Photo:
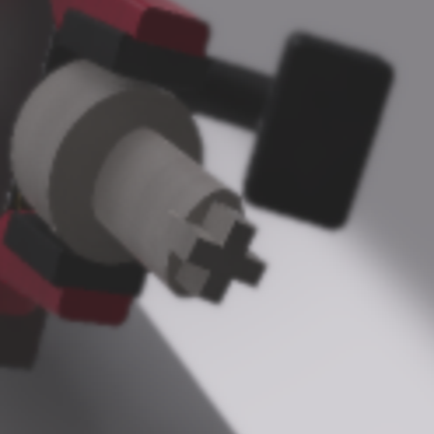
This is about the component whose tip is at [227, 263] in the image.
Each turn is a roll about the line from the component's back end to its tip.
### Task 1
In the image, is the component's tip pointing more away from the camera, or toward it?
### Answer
Toward
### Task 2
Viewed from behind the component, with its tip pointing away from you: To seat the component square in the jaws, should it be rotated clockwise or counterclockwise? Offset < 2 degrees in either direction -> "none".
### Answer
Clockwise
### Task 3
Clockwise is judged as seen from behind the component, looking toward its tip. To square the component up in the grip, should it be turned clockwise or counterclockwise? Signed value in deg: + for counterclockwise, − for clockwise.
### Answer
-9.6
